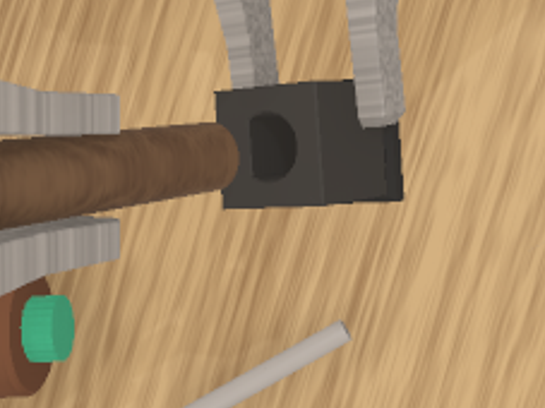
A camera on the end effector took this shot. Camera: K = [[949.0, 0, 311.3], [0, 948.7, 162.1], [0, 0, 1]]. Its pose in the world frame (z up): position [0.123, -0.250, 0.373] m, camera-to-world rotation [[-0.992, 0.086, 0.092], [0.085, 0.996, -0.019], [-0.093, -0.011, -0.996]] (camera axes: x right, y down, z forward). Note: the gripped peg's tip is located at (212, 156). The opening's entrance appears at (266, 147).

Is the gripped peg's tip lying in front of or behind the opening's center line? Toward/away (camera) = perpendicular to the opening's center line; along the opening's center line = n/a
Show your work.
Leading end at (212, 156), opening at (266, 147)
Gap along the axis ≈ 10.5 mm
Pushed straight in, it lands at (247, 153)
Its miss has a component of 19.3 px away from the viewer
Scale that way ≈ 4.66 px/mm
Offset = 19.3 / 4.66 = 4.1 mm
Answer: Behind
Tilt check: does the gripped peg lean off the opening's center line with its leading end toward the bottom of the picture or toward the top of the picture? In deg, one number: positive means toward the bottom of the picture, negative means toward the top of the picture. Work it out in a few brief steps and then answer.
Leading end at (212, 156)
30 mm back along its center line: (80, 174)
If it were straight, that would be at (86, 165)
The difference has a component of 7.8 px toward the bottom of the picture
At about 6.99 px/mm, that's 7.8 / 6.99 = 1.1 mm
Its back end leans asin(1.1 / 30) = 2° that way, so its leading end points toward the top of the picture
Answer: -2
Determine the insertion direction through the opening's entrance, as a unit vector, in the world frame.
[-0.43, -0.02, -0.90]
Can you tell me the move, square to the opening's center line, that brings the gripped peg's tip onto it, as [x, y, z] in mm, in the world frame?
[-3.7, -0.8, 1.8]
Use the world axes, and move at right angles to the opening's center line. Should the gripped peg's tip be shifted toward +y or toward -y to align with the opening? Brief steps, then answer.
Move toward the bottom of the picture ≈ -0.9 mm, along [0.02, 1.00, -0.03]
Move away from the viewer ≈ -4.1 mm, along [0.90, -0.03, -0.43]
y: -0.9 × 1.0 + -4.1 × -0.03 = -0.8 mm
Answer: -y
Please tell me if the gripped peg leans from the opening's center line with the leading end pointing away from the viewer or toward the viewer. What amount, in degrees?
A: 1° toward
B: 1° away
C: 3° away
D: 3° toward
D
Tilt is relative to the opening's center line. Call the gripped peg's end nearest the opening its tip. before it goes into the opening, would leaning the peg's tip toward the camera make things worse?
yes
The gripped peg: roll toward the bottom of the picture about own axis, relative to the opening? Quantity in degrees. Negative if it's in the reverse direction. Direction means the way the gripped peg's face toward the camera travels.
5
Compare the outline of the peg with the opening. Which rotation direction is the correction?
Counterclockwise
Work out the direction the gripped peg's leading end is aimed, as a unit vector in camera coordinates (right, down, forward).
[0.54, -0.09, 0.83]
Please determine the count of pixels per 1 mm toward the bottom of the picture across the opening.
5.6
